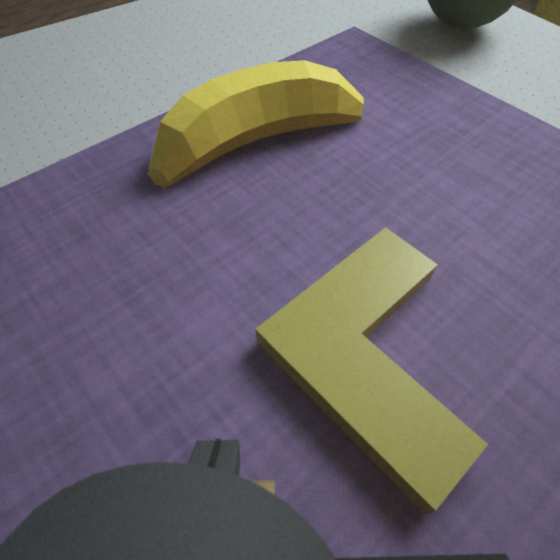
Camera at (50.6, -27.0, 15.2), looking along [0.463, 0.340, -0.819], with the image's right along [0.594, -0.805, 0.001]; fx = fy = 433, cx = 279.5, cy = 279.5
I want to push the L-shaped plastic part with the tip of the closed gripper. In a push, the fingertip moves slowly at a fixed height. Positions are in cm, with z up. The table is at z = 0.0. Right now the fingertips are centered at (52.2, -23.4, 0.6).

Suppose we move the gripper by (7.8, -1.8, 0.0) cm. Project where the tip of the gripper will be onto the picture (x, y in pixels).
(384, 312)

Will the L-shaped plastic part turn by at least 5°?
Yes

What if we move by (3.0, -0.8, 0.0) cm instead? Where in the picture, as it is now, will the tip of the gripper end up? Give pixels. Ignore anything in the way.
(294, 395)
